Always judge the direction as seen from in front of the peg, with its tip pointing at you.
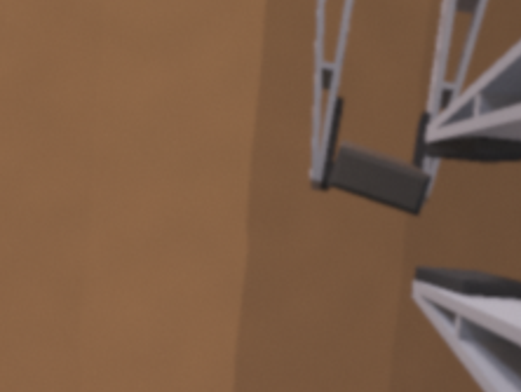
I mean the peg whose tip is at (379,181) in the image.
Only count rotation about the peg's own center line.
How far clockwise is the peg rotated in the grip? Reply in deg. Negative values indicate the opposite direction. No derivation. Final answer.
9.0

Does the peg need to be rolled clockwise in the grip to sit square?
no
